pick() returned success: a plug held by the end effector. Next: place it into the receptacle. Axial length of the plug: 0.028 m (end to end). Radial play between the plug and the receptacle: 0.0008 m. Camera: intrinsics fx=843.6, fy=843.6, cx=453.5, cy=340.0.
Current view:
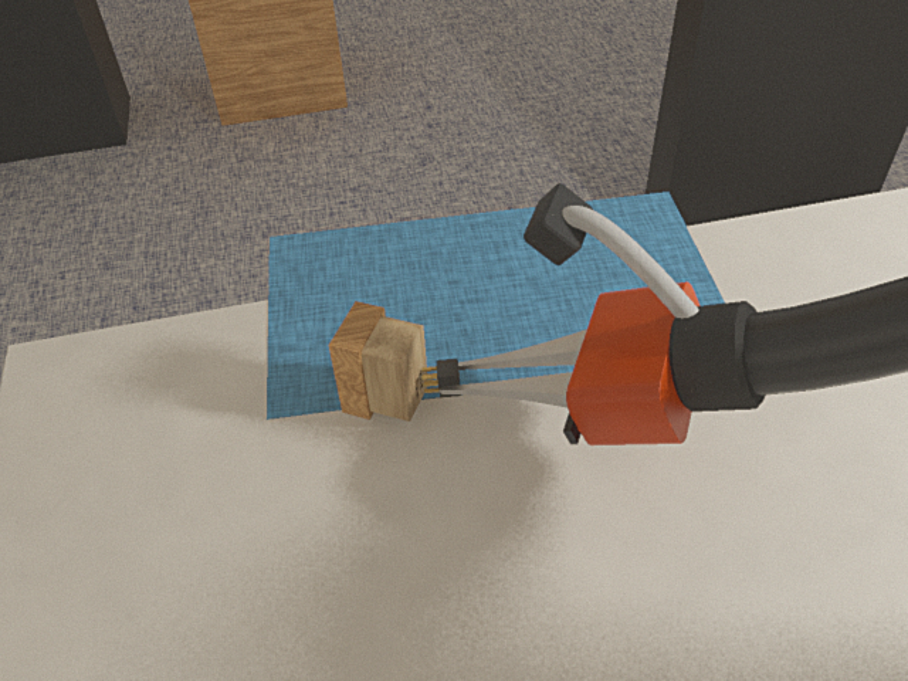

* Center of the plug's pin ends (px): (423, 380)
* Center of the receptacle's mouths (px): (419, 384)
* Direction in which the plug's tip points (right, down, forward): [-1.00, 0.09, 0.02]
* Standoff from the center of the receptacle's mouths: 4 mm
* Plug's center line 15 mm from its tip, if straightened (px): (441, 385)
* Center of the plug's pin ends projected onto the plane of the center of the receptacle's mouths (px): (418, 379)
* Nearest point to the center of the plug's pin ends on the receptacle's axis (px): (423, 385)
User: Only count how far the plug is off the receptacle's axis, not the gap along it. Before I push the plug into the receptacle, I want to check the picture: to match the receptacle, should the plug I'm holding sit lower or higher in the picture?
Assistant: lower
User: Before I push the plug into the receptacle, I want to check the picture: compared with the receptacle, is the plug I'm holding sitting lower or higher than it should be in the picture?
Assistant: higher
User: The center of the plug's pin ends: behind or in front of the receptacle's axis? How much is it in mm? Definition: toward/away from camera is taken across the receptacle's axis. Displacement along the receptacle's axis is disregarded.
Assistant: Can't tell exactly from this view: probably between 13 mm in front and 4 mm behind. I'd look again from closer, or from another side.
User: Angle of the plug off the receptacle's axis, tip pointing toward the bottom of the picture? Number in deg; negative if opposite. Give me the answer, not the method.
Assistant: 20
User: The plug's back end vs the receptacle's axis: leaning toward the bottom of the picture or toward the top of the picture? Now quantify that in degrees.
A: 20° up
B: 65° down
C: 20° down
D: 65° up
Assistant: A
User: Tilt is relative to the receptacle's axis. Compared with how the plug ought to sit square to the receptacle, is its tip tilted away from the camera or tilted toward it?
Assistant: Toward it
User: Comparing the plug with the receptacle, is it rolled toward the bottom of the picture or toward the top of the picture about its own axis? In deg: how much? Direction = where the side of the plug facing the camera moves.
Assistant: Hard to tell from this view: somewhere between 8° up and 20° down. I'd look again from closer, or from another side.
